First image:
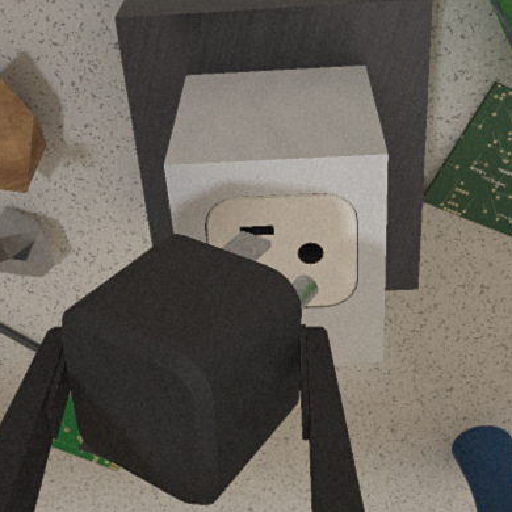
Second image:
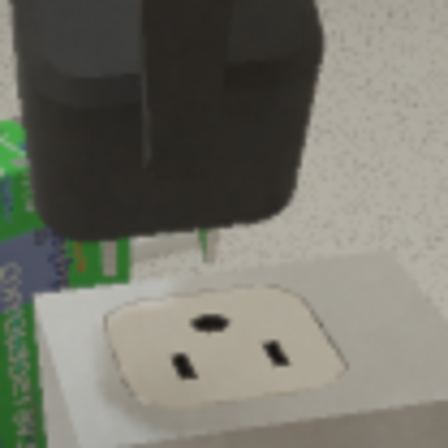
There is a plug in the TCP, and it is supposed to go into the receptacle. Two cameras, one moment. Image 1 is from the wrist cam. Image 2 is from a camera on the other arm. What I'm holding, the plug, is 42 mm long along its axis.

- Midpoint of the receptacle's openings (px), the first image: (282, 254)
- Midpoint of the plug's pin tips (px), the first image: (281, 274)
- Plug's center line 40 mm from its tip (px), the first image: (141, 405)
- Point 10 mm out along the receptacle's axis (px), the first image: (283, 282)
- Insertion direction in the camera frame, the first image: [0.02, -0.53, 0.85]
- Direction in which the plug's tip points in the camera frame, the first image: [0.55, -0.44, 0.71]
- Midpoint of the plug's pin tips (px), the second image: (150, 217)
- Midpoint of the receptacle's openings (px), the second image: (220, 342)
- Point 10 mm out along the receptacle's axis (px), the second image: (219, 275)
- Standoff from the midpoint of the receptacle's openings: 19 mm
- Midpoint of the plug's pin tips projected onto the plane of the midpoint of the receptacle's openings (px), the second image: (155, 351)
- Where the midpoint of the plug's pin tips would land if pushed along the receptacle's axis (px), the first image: (280, 218)

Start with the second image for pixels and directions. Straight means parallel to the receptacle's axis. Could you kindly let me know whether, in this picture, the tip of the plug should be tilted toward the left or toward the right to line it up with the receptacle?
The tip should be tilted toward the right.

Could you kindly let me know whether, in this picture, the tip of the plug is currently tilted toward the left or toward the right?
The tip is tilted toward the left.

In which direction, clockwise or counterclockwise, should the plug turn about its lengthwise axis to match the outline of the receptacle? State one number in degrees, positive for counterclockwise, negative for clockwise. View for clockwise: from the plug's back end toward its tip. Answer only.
+2.9

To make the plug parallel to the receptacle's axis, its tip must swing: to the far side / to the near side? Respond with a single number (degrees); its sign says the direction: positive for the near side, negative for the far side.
+31.8

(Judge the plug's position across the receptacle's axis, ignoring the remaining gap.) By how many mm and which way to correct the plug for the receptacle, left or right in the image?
9 mm right

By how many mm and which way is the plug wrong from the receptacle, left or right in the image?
9 mm left

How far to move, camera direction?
2 mm away from the camera.

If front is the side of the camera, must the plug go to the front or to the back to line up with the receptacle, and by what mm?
To the back, 2 mm.

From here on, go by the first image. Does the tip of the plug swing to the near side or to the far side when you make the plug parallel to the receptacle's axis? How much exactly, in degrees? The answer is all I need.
Near side, 1.2 deg

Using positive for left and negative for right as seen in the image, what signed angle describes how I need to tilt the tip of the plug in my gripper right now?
32.0°

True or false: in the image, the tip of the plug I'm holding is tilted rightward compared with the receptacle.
True

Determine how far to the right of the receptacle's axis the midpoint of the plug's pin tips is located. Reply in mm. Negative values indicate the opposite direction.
0
